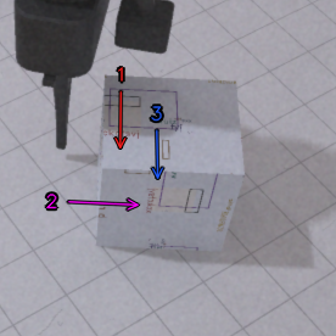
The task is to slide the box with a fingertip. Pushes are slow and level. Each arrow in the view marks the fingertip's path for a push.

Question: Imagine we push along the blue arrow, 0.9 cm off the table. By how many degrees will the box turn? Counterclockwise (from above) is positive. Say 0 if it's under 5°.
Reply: 0
